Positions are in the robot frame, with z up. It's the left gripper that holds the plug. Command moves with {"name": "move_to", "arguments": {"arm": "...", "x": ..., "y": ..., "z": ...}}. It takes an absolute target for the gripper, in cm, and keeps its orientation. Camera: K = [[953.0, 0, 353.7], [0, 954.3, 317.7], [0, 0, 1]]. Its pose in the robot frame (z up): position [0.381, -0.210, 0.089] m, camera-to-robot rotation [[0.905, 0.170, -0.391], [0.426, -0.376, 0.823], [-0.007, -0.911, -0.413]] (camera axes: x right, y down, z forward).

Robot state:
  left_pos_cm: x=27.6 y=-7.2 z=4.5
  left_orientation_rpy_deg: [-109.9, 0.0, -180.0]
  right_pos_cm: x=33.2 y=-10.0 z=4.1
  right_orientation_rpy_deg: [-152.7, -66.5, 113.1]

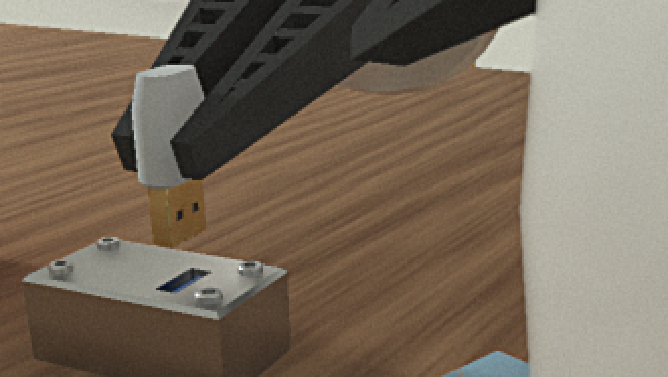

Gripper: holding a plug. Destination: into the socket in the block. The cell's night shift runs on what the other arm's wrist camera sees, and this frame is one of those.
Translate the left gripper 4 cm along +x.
{"name": "move_to", "arguments": {"arm": "left", "x": 31.6, "y": -7.2, "z": 4.5}}
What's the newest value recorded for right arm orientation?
[-152.7, -66.5, 113.1]
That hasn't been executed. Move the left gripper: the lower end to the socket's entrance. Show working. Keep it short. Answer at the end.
Now at x=27.6 y=-7.2 z=4.5
Move by x=0.0 y=0.0 z=-0.9
x: 27.6 + 0.0 = 27.6
y: -7.2 + 0.0 = -7.2
z: 4.5 - 0.9 = 3.6
Answer: {"name": "move_to", "arguments": {"arm": "left", "x": 27.6, "y": -7.2, "z": 3.6}}
